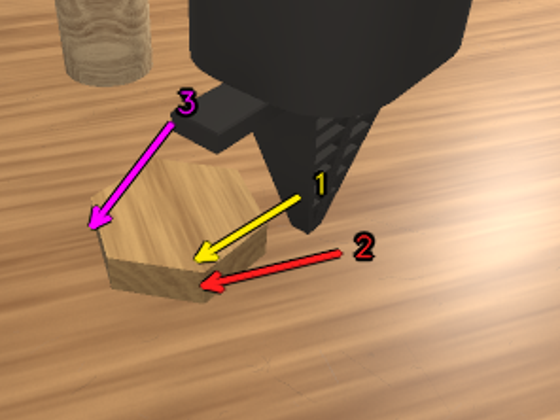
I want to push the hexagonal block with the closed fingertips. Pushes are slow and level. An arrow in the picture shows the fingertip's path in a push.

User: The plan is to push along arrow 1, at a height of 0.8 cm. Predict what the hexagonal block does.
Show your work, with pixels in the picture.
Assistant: The push goes from (297, 197) to (198, 258).
In the picture, it goes mostly left.
The center of mass is at (178, 225).
The push's line passes below the center of mass.
Pushing left, below the center of mass, turns it clockwise.
Answer: It slides, and turns clockwise by about 40° (seen from above).
